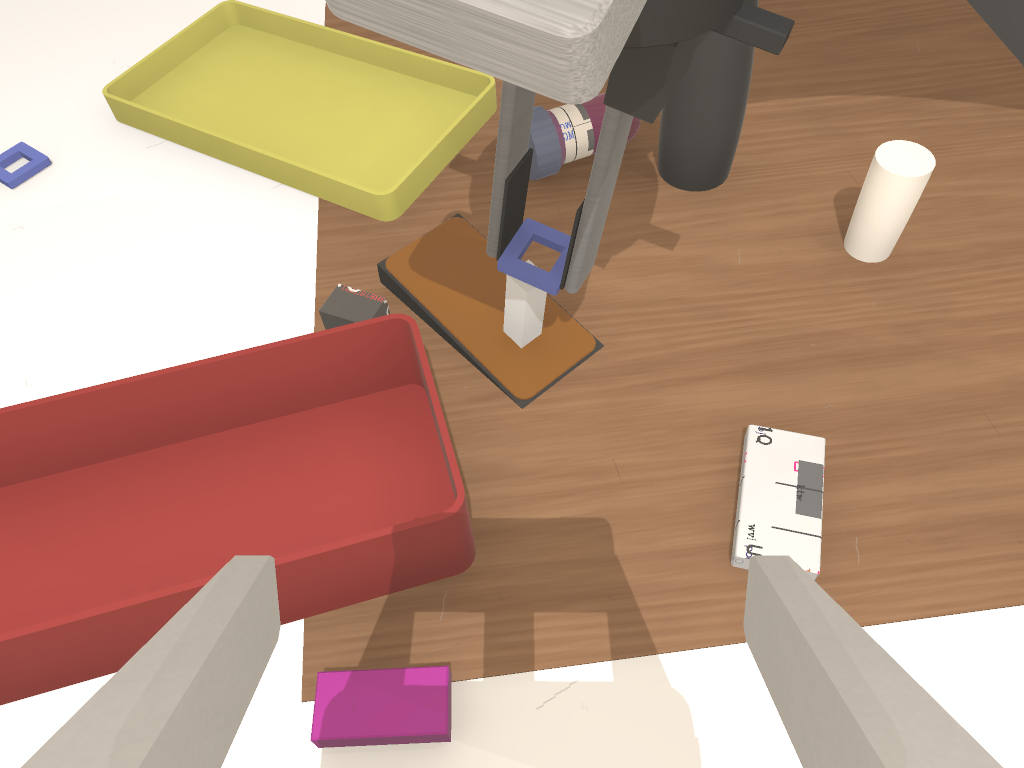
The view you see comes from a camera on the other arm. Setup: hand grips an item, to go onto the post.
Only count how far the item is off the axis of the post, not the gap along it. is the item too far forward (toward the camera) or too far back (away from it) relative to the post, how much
too far back, 5 mm

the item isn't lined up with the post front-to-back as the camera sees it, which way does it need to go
forward, toward the camera

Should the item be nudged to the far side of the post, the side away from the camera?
No

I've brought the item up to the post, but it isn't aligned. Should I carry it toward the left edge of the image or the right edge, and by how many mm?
The left edge, 4 mm

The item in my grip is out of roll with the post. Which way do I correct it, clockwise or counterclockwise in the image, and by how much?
Clockwise, by 20.9°.

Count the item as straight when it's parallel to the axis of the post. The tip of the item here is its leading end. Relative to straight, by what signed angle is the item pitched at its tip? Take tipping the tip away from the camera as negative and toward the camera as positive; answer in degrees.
-2.2°

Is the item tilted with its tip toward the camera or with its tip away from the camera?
It's tilted 2.2° with its tip away from the camera.
